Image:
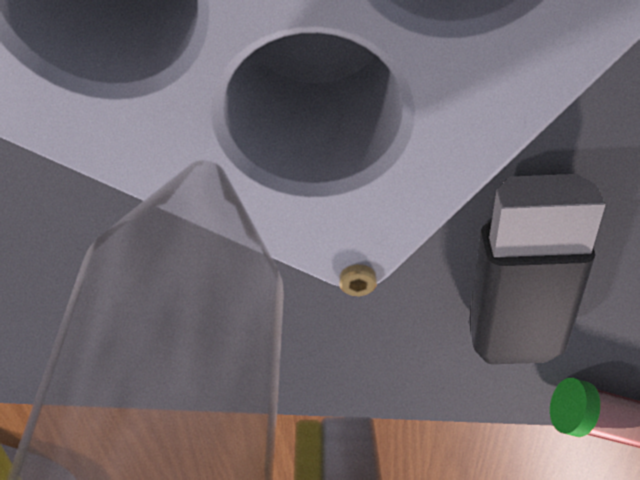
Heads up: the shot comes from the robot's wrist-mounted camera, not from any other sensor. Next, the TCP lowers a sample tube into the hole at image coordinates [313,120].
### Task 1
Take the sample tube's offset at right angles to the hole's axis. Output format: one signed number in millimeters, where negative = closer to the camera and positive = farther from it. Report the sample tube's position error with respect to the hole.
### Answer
7

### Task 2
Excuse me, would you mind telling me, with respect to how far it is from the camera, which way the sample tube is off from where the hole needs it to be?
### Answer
Too far from the camera

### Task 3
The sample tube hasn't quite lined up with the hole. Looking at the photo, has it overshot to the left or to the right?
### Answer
It has overshot to the left.
